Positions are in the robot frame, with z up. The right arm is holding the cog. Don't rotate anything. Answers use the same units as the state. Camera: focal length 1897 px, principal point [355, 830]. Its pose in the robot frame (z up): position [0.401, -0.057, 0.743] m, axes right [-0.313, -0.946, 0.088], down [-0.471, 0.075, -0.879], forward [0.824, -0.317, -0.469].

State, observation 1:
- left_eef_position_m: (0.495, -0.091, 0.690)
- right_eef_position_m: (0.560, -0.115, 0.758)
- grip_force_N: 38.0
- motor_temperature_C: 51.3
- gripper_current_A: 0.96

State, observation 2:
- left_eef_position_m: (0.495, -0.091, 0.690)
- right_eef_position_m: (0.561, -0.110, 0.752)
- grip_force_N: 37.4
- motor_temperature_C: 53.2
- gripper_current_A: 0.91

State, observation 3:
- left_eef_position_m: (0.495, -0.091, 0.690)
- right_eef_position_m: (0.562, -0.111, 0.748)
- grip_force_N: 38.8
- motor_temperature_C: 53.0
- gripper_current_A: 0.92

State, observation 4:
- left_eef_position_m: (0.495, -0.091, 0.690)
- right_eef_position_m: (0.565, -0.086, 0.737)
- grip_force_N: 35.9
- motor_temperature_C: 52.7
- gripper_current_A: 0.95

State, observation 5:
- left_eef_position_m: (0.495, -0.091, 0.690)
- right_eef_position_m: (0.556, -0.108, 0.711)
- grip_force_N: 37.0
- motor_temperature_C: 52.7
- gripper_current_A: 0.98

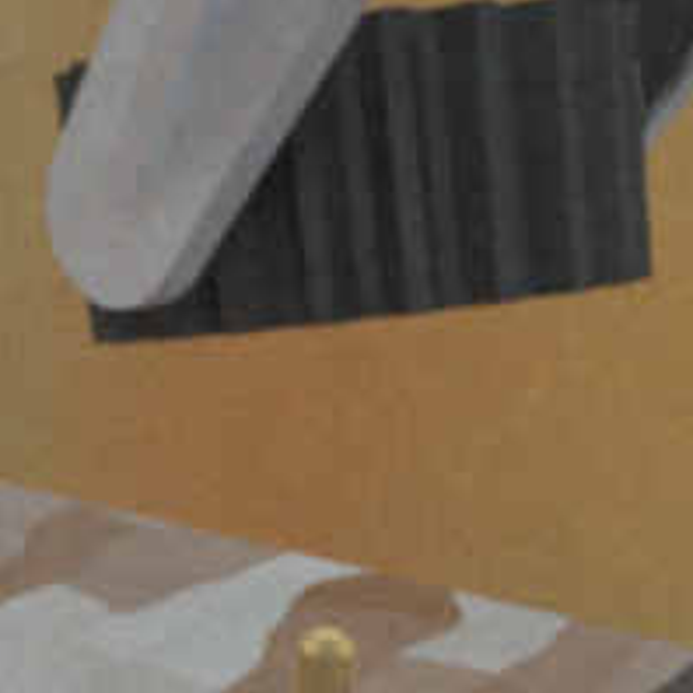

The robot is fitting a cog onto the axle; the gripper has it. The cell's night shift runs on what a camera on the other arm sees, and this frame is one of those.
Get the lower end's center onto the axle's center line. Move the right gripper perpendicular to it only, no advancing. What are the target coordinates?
(0.557, -0.107, 0.711)
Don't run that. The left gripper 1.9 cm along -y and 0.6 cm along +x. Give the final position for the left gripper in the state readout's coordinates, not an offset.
(0.501, -0.110, 0.690)
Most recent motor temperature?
52.7 C
